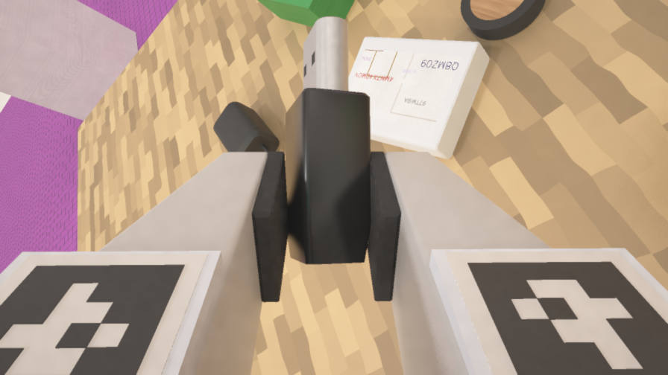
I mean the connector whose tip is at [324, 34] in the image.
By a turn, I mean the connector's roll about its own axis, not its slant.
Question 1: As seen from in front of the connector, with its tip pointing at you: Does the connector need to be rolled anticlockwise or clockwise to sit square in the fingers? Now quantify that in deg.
16° clockwise

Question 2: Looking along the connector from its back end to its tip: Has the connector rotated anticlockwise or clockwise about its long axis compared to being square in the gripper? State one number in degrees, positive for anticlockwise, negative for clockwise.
-16

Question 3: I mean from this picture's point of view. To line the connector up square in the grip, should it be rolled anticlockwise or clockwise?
anticlockwise

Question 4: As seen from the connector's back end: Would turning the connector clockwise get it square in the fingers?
no
